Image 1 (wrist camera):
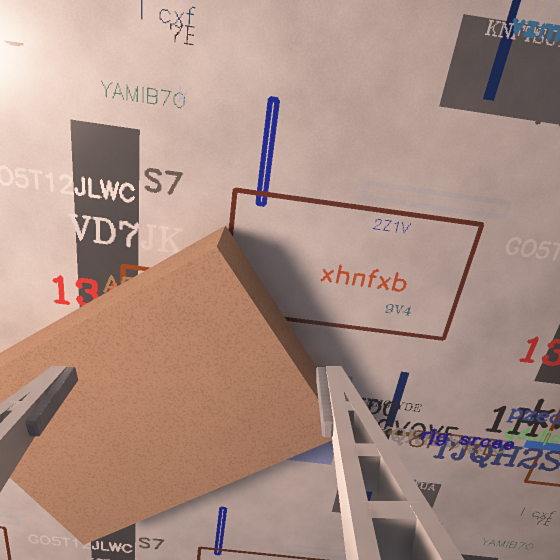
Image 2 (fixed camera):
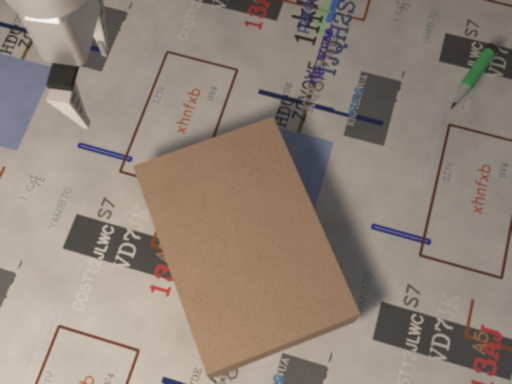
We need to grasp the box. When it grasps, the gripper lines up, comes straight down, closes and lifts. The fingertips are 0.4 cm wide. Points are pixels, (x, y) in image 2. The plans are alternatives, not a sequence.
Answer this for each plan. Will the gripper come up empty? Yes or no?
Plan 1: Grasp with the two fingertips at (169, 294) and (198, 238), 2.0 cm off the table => Yes
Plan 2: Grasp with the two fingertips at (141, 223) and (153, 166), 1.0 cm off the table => Yes
